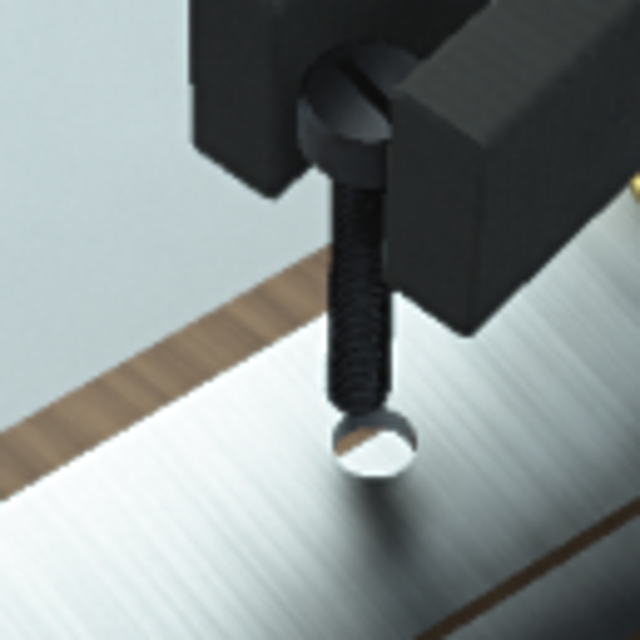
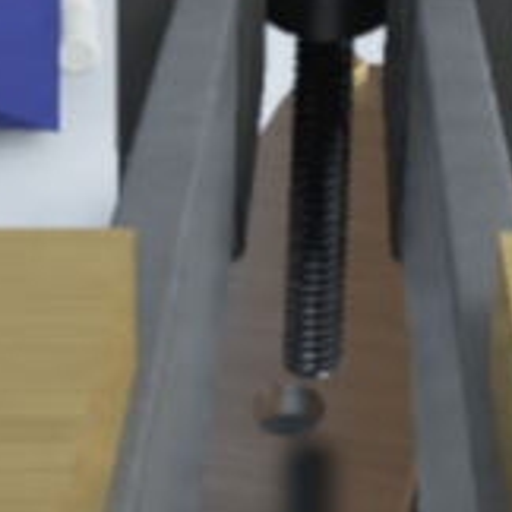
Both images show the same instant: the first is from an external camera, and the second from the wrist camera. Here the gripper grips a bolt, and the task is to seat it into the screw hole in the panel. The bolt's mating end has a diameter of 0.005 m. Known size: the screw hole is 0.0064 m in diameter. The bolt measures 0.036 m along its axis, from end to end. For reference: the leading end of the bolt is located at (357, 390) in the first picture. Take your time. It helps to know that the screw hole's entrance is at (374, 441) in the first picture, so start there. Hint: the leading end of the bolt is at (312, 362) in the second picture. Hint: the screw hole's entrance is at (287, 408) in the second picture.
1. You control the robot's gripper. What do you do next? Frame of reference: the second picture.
Move the bolt 1.9 mm left. Then slide it straight in.
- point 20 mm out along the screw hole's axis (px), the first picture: (382, 286)
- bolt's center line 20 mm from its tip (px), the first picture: (364, 230)
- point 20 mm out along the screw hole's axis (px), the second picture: (293, 196)
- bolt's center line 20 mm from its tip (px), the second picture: (320, 145)
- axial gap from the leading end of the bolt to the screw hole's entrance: 4.7 mm
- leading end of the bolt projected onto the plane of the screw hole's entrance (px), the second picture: (310, 410)
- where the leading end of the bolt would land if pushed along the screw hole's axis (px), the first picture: (356, 425)
